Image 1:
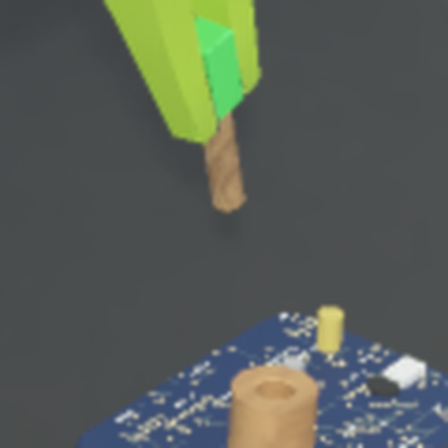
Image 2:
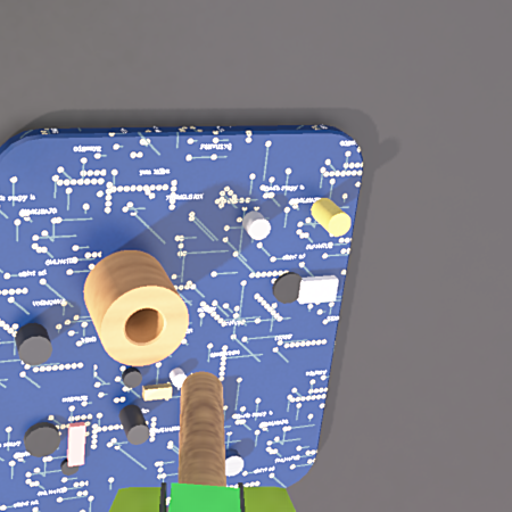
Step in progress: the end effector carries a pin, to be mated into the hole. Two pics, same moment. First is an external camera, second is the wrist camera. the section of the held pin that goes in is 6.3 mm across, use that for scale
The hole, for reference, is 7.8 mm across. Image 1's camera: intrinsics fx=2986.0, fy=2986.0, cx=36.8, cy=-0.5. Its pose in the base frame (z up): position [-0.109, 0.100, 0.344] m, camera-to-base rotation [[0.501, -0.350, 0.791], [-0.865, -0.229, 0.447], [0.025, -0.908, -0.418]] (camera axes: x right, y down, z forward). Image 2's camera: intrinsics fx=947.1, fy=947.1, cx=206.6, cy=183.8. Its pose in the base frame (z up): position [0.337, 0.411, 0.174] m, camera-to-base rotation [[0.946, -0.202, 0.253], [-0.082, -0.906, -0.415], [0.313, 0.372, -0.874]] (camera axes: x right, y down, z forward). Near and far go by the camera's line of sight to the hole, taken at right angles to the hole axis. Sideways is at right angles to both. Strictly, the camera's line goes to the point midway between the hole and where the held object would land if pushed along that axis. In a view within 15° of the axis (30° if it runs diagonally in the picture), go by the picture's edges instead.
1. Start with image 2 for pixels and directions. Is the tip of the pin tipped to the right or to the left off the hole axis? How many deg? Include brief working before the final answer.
Tip at (201, 389)
20 mm back along its center line: (202, 479)
If it were straight, that would be at (248, 474)
The difference has a component of 43.5 px to the left
At about 7.66 px/mm, that's 43.5 / 7.66 = 5.7 mm
Its tail end leans asin(5.7 / 20) = 17° that way, so its tip points to the right
Answer: right, 17 deg
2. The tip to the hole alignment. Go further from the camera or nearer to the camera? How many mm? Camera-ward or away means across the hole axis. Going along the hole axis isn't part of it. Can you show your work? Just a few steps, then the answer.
Image 2: tip at (201, 389), hole at (145, 326)
Image 1: tip at (228, 199), hole at (275, 388)
Let g be the gap along the axis, d the offset away from image 2's camera, and s the offset to the right in image 2
s ≈ 3.5 mm
In image 2 it looks 12.3 mm out along the axis: 0.56 g + 0.83 d - 0.01 s = 12.3
In image 1 it looks 36.5 mm out along the axis: 0.85 g - 0.06 d + 0.52 s = 36.5
Solving: g = 39.9 mm, d = -12.1 mm
Answer: further, 12.1 mm
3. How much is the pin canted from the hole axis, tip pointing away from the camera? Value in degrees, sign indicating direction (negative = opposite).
7
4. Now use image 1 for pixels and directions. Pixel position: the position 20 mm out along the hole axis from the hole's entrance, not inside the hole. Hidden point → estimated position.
(280, 303)
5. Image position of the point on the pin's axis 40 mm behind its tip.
(204, 47)
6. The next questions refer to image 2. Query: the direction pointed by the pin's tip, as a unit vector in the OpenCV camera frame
[-0.01, -0.39, 0.92]
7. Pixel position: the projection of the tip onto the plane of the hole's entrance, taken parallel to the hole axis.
(136, 269)
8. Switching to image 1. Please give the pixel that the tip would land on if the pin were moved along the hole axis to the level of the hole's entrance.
(218, 371)
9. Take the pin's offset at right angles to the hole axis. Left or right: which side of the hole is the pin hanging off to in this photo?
left
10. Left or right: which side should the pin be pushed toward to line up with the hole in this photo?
right
